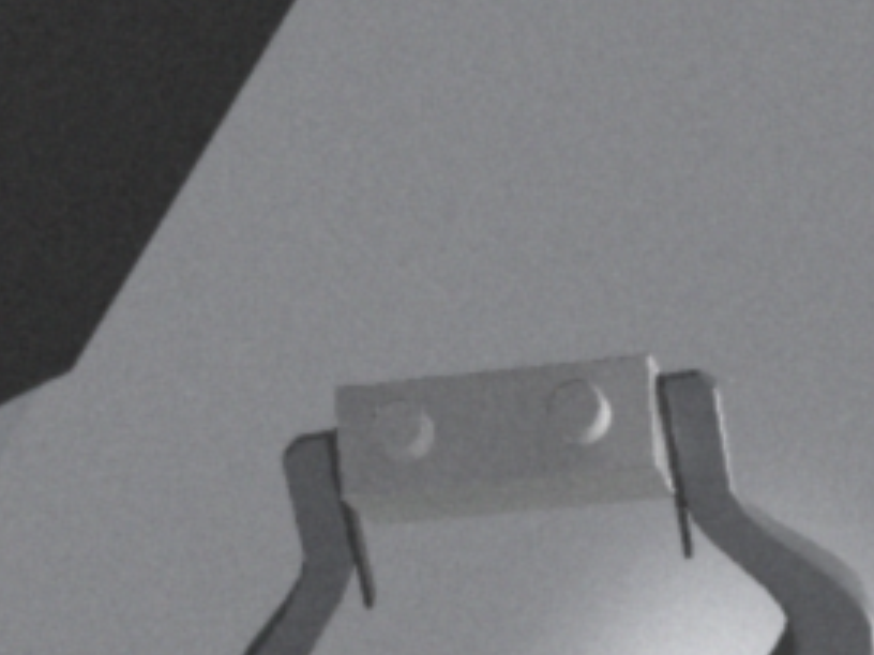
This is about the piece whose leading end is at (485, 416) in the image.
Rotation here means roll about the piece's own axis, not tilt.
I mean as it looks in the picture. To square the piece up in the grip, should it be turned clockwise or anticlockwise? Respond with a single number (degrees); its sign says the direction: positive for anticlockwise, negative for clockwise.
+4

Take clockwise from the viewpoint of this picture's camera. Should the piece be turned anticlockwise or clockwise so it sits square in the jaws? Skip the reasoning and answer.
Anticlockwise

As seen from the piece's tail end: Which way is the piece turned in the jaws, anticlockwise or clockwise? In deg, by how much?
4 degrees anticlockwise
